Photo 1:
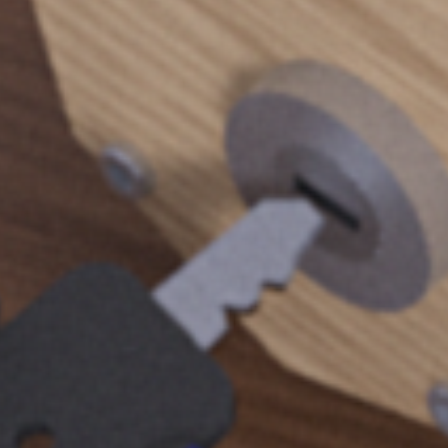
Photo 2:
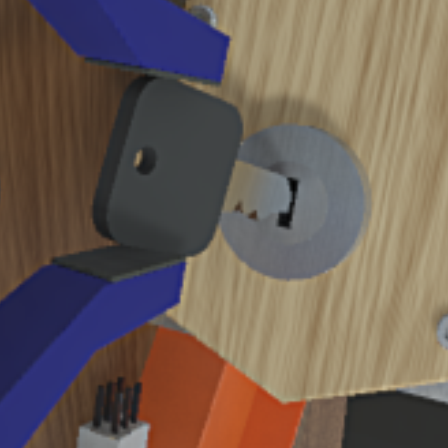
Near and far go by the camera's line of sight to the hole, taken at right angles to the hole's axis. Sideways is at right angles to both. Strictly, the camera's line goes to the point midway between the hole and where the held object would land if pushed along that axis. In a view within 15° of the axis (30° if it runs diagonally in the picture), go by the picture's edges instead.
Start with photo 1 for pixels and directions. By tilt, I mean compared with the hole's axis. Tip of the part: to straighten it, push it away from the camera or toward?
Away
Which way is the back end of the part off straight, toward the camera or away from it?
Away from the camera, by 20°.
